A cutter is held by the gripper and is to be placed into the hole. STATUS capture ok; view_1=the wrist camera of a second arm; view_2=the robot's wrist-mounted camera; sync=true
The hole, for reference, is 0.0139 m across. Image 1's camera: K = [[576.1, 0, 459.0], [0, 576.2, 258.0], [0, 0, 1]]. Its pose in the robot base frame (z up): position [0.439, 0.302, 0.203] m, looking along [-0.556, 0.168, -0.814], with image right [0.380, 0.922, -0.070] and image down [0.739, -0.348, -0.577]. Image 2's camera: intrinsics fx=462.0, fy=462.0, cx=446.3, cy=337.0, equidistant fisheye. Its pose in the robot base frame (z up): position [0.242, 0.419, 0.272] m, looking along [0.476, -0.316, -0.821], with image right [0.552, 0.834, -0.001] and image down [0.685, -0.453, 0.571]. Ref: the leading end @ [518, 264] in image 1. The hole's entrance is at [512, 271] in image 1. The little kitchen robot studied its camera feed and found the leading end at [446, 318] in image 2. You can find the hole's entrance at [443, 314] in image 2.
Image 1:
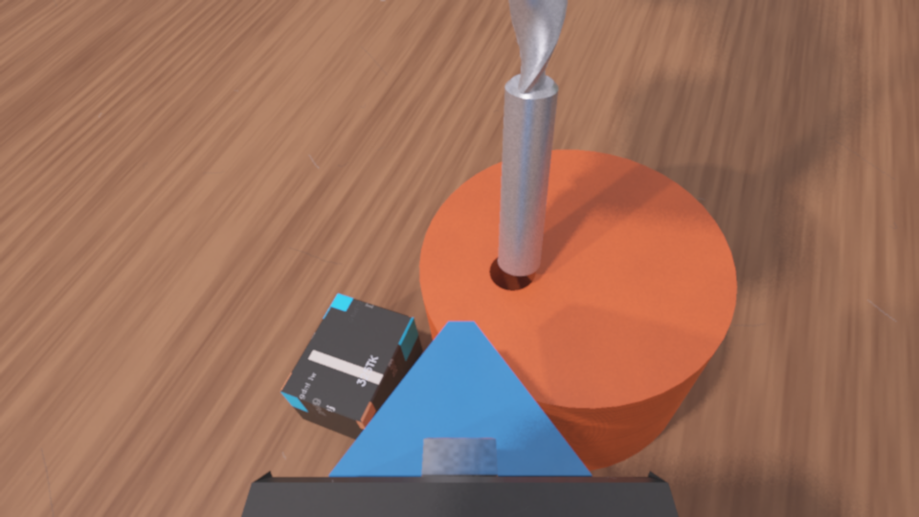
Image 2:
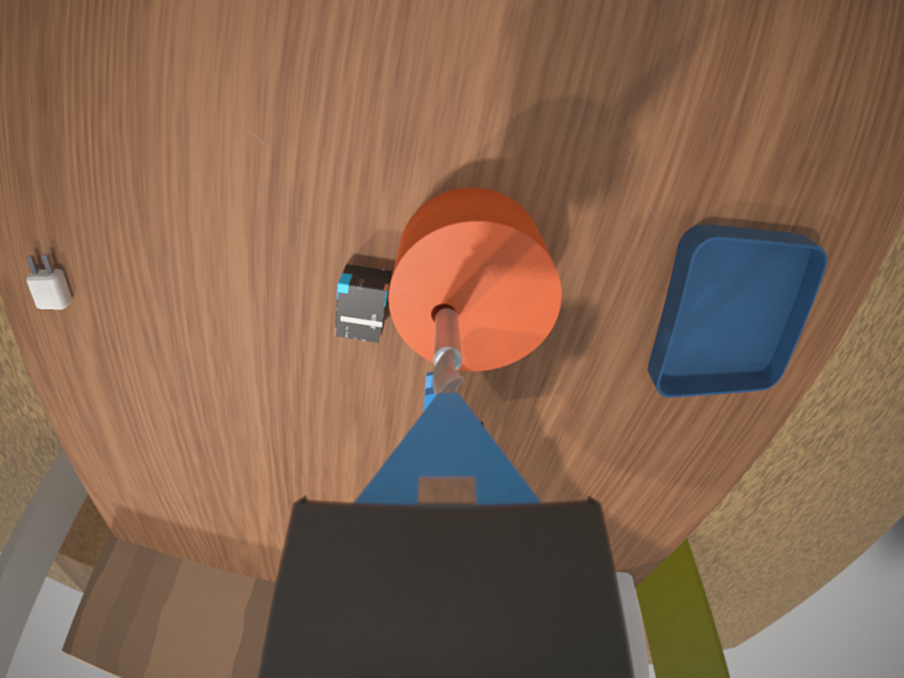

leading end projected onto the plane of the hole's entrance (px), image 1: [518, 272]
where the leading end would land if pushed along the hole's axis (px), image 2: [446, 314]
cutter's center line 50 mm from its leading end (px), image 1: [530, 106]
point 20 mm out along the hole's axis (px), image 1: [512, 230]
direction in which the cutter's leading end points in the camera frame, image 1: [0.01, 0.75, 0.66]
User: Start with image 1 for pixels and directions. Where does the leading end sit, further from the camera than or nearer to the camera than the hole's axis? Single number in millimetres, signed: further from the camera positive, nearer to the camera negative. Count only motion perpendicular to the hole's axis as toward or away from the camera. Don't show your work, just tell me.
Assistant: -0.4
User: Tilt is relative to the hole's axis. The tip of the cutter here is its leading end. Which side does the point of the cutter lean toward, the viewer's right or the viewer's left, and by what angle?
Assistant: The viewer's left, 2.2°
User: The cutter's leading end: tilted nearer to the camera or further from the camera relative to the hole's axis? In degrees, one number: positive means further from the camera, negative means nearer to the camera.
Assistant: -13.7
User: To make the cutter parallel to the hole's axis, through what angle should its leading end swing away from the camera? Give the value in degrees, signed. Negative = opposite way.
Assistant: 13.7
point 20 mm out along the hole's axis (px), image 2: [443, 335]
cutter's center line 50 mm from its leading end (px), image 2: [447, 355]
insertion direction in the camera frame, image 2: [0.00, -0.57, 0.82]
